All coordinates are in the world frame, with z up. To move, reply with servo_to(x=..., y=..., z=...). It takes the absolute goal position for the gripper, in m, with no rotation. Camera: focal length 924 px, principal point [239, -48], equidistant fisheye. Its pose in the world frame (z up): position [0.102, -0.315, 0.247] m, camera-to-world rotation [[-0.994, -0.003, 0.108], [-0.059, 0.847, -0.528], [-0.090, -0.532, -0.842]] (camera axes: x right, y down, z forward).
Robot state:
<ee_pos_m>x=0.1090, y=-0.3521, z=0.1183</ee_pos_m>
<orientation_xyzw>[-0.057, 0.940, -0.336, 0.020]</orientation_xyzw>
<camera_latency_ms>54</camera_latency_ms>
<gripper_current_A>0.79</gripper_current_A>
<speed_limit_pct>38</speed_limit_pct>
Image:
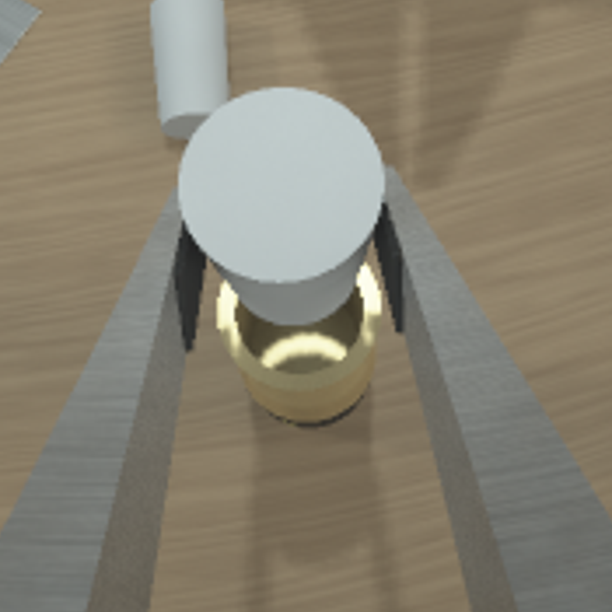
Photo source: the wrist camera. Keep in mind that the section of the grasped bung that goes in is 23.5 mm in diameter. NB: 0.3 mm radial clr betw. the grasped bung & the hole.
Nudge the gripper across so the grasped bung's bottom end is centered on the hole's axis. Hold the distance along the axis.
servo_to(x=0.1086, y=-0.3480, z=0.1183)
